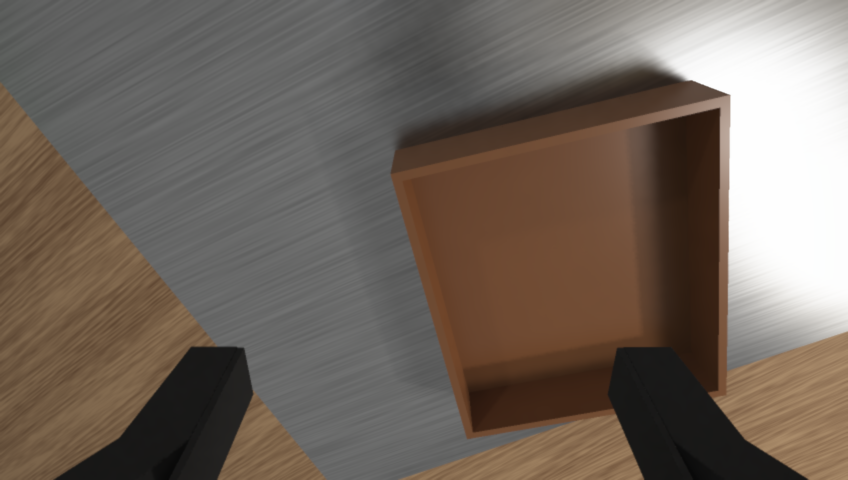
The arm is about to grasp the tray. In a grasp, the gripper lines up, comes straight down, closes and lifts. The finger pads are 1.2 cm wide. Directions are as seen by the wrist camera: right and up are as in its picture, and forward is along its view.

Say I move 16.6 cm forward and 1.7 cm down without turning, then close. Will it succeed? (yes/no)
yes
